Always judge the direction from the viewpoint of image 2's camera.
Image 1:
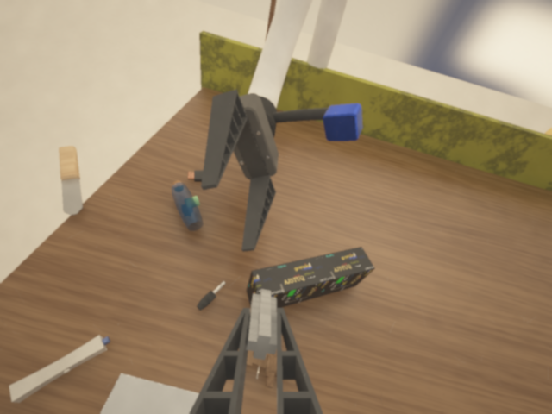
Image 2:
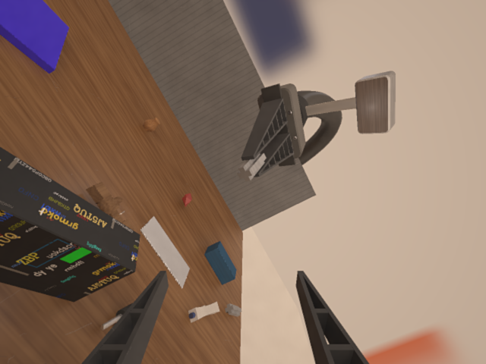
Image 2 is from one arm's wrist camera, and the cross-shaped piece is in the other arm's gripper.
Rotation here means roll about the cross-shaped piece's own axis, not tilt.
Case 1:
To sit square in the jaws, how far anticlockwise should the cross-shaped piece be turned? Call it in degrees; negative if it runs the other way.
-13
